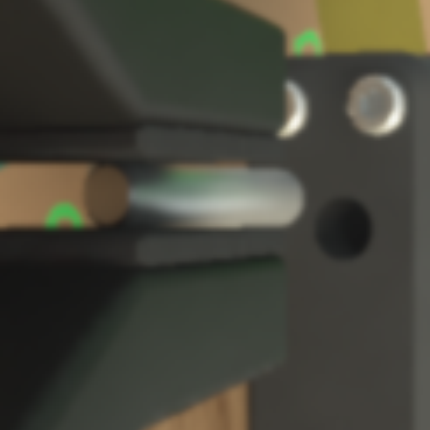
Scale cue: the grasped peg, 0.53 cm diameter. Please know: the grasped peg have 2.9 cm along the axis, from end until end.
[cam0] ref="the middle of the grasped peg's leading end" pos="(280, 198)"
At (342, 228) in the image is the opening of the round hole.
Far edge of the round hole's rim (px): (313, 229)
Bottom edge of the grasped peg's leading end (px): (281, 221)
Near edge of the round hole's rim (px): (372, 228)
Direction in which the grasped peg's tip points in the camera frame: [0.50, 0.01, 0.87]
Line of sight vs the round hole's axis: 25.5 degrees
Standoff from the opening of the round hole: 7 mm
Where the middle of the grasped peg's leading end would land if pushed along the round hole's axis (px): (315, 197)

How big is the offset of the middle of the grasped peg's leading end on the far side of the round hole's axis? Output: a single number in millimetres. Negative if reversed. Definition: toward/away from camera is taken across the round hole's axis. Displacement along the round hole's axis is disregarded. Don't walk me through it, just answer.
3

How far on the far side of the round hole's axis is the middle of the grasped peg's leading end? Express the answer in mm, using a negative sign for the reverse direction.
3

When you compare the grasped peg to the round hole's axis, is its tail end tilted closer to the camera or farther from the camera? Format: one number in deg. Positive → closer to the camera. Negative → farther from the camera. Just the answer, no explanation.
-0.8

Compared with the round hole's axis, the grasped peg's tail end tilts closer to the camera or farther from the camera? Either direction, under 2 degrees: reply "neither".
neither

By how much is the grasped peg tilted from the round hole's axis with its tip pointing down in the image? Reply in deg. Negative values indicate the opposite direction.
0.6

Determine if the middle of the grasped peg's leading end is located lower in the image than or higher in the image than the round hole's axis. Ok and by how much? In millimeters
Higher, 3 mm
